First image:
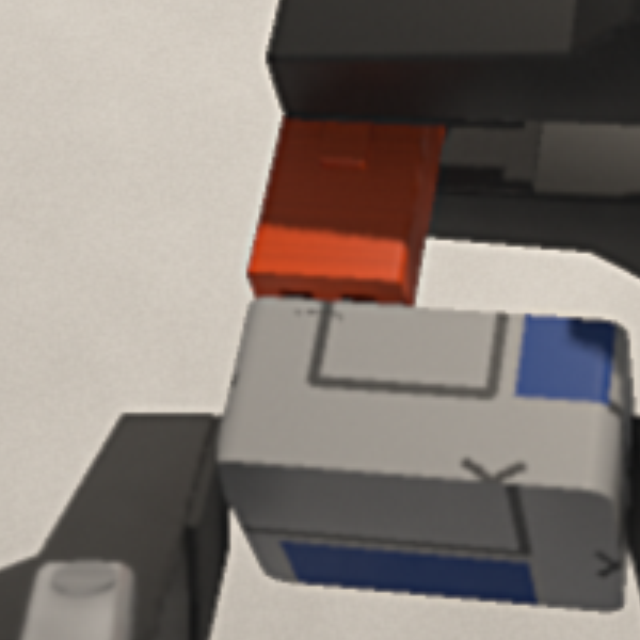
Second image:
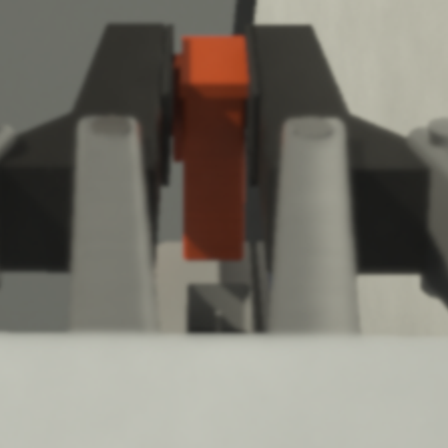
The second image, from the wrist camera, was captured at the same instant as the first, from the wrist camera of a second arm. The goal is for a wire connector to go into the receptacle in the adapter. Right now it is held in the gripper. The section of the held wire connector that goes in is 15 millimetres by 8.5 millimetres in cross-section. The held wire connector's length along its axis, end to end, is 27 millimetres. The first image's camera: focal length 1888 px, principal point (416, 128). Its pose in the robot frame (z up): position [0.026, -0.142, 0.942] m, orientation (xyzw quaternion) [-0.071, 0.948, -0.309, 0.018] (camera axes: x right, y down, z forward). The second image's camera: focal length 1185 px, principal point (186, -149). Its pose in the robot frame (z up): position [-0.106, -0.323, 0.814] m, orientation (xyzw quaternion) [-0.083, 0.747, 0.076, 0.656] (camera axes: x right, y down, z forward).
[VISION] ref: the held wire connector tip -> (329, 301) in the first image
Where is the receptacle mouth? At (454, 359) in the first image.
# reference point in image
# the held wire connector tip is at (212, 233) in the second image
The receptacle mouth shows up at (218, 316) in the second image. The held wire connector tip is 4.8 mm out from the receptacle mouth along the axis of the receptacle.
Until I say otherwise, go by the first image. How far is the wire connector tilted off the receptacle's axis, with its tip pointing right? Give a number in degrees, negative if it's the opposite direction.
0.0

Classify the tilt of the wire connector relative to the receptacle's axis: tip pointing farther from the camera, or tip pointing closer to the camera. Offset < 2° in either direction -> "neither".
neither

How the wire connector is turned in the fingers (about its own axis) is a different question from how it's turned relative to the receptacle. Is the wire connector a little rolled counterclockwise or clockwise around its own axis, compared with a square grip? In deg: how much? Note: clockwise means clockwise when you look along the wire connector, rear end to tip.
0.0°

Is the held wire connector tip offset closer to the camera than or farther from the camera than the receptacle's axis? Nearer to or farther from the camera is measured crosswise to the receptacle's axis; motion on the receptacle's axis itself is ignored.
farther

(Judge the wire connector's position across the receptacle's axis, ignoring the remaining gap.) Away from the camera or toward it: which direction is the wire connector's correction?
Toward the camera.
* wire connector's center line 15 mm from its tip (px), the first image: (355, 170)
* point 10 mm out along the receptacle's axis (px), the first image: (468, 266)
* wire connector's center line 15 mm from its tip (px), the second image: (213, 137)
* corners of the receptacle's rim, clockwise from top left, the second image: (186, 282), (249, 283), (253, 352), (185, 352)
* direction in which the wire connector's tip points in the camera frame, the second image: [0.00, 0.97, 0.23]
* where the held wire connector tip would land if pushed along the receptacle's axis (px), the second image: (212, 263)
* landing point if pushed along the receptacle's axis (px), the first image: (320, 346)
